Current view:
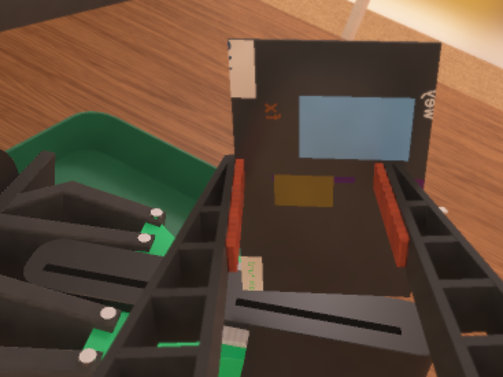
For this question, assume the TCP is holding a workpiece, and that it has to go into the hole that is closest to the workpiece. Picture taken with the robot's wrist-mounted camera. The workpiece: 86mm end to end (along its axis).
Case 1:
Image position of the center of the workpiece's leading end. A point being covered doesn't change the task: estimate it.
(325, 293)
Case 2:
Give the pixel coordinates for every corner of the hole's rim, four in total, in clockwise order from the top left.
(236, 297), (400, 327), (401, 335), (235, 305)
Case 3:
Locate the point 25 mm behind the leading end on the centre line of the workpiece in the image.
(327, 231)
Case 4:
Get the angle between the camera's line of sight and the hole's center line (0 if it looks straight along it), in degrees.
44
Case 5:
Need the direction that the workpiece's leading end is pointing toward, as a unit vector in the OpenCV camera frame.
[0.00, 0.90, 0.43]
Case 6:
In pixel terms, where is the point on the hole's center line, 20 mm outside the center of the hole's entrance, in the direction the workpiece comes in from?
(331, 271)
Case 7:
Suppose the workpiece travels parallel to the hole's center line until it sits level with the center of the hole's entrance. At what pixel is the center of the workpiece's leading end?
(318, 317)
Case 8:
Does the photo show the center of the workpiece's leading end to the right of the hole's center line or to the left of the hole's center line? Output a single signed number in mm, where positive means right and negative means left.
0
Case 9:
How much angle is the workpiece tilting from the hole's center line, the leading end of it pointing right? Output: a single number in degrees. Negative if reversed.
10
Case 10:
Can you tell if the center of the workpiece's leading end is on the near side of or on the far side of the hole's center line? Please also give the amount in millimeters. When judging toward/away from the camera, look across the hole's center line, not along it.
0 mm
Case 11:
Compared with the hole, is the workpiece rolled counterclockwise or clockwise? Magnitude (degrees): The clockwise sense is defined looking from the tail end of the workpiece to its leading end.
0°
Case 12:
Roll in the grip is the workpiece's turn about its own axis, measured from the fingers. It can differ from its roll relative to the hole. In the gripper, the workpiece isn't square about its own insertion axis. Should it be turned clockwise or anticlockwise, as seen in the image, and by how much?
anticlockwise, 6°
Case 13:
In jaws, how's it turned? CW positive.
+6°
